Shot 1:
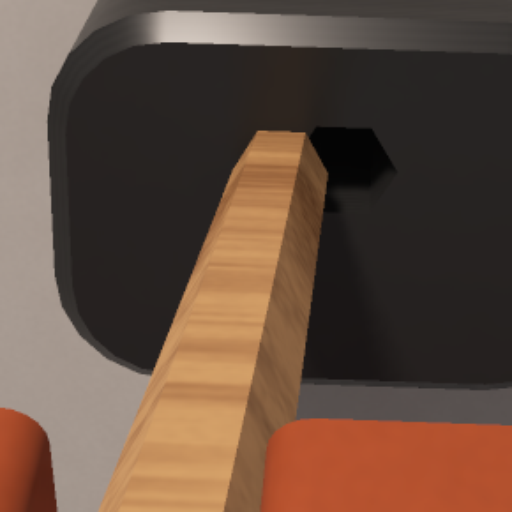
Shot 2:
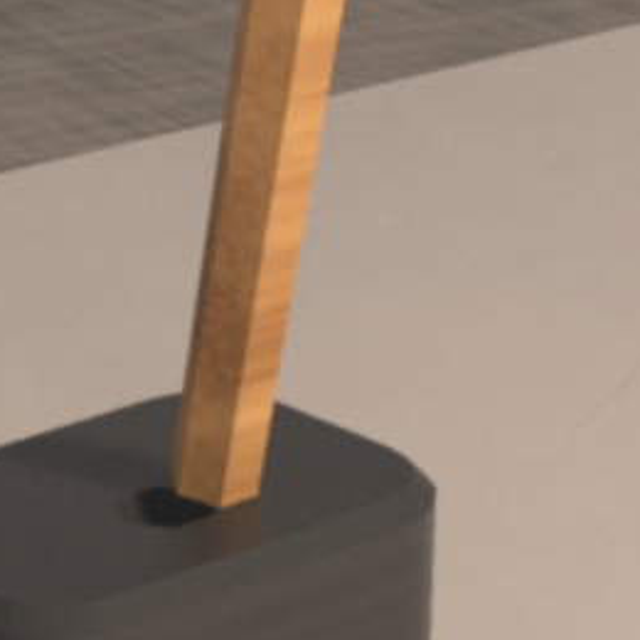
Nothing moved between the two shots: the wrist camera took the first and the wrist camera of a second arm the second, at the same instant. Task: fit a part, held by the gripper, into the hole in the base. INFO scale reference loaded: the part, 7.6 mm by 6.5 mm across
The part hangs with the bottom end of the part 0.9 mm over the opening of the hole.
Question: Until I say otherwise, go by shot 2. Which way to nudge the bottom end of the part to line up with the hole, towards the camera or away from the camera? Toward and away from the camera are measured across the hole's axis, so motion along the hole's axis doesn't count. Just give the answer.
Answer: Towards
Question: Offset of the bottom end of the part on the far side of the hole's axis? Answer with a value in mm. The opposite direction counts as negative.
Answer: 3
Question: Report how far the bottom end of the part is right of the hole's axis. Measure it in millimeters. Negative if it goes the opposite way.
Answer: 4
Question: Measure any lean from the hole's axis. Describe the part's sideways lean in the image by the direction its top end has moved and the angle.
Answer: Right, 8°
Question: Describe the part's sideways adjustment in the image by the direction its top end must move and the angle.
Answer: Left, 8°
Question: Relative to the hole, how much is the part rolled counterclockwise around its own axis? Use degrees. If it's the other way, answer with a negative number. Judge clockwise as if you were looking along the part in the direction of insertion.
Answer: 0
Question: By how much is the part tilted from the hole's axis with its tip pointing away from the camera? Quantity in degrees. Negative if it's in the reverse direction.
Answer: 11
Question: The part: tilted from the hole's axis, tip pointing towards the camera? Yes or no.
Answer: No
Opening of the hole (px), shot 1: [342, 170]
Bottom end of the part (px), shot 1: [280, 172]
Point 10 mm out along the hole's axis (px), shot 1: [337, 232]
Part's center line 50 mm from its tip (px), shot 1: [213, 428]
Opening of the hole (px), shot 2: [165, 506]
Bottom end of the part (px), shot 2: [213, 480]
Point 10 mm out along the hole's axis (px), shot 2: [163, 389]
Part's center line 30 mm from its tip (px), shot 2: [268, 144]
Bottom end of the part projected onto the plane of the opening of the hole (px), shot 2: [213, 491]
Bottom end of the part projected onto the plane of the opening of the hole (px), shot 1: [281, 166]
